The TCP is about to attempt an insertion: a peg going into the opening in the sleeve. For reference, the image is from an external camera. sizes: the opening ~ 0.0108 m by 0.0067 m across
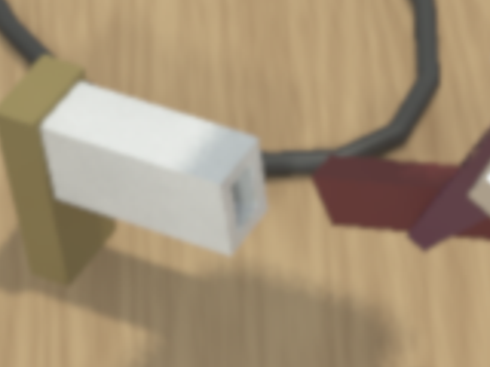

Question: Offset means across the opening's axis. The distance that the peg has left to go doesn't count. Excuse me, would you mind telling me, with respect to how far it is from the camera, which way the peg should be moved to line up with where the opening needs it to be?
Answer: Farther from the camera
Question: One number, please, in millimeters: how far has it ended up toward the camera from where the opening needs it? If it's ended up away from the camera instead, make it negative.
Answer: +6 mm
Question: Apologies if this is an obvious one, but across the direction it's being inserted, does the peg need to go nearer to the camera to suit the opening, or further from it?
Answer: further
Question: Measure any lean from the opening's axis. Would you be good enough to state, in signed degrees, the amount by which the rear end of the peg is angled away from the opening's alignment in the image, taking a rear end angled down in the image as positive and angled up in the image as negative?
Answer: -10°
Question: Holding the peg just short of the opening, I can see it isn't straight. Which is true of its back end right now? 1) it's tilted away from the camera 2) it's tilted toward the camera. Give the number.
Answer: 2
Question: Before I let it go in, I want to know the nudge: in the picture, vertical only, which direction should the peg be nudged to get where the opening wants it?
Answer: Down
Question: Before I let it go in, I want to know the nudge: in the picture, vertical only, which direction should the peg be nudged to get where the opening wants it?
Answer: Down
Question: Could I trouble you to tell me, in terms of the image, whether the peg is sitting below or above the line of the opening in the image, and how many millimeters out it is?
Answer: Above, 6 mm
